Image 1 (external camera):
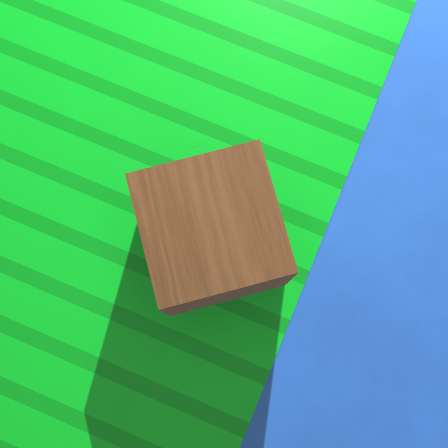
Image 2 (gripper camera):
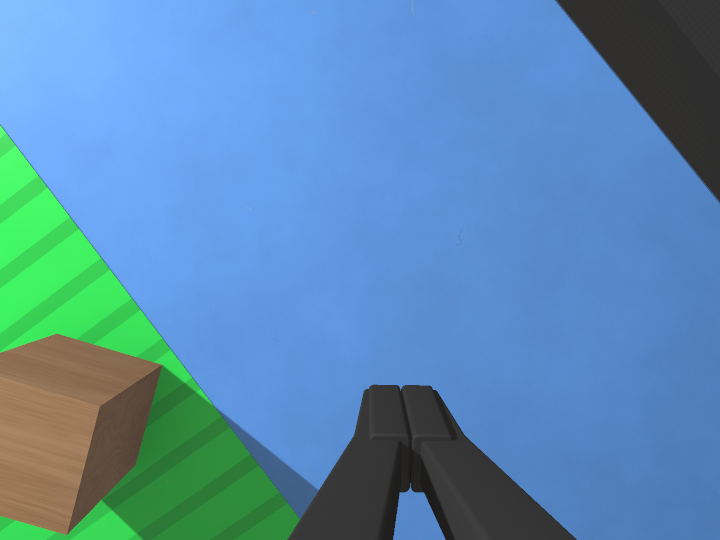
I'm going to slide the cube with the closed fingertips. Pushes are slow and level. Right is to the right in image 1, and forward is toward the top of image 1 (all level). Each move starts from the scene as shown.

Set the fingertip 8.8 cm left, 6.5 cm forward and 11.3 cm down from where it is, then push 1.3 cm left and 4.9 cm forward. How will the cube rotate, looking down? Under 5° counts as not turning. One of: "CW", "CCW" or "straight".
CCW

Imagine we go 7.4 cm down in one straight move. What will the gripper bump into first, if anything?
Nothing

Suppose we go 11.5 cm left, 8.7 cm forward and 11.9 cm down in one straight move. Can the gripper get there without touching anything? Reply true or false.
false

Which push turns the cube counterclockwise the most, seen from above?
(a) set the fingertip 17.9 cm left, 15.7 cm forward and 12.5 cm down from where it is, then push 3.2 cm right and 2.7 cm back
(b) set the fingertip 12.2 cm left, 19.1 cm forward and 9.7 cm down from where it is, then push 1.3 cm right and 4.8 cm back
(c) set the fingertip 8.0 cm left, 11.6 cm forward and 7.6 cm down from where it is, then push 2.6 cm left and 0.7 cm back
(a)

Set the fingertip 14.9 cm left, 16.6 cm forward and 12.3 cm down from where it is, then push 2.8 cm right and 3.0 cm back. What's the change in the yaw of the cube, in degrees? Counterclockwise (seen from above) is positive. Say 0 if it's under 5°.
-25

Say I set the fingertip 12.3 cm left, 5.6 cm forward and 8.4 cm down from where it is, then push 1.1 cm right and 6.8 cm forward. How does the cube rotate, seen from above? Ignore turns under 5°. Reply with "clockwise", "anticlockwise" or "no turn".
anticlockwise

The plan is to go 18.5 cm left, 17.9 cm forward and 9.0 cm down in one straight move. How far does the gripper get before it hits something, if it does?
About 21.3 cm

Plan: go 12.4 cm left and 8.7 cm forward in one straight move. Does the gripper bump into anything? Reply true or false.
false

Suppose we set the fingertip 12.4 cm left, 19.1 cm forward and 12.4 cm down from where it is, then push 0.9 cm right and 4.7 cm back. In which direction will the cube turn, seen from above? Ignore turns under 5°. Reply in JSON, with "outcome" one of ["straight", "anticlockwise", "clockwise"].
{"outcome": "clockwise"}

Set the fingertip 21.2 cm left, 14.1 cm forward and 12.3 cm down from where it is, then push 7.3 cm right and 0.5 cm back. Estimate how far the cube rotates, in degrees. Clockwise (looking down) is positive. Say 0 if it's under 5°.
17

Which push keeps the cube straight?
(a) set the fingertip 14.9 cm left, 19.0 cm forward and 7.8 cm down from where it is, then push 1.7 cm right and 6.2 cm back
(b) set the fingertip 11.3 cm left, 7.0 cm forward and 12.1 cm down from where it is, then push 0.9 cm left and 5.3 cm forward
(a)

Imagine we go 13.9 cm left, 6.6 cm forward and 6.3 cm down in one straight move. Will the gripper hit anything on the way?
No.
